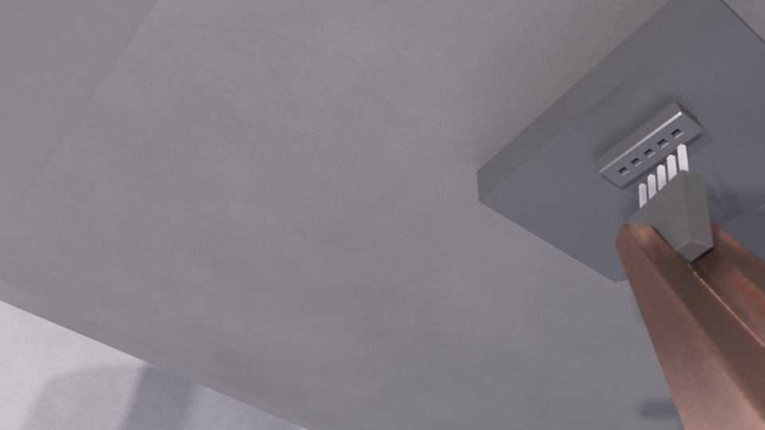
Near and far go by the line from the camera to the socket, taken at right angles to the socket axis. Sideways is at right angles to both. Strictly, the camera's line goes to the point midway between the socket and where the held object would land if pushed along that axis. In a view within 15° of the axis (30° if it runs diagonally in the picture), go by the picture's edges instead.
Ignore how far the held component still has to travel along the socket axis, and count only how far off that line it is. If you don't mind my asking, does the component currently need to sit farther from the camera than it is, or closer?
farther
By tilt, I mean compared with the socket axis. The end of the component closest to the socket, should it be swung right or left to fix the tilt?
It should be swung left.
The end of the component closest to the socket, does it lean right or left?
It leans right.
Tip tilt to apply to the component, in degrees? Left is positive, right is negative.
+13°
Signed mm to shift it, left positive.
1.1 mm
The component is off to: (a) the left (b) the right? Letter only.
b
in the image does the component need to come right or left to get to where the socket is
left
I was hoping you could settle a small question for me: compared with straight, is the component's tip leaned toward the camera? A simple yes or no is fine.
Yes
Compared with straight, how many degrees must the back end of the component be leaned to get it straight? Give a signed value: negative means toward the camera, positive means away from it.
-2°
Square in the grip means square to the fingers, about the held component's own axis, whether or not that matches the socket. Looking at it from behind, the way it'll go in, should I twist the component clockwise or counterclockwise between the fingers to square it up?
counterclockwise
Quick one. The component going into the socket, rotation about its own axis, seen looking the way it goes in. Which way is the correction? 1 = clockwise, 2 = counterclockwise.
1
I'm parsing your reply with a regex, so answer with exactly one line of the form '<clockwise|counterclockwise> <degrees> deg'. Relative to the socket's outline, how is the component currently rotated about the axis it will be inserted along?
counterclockwise 23 deg
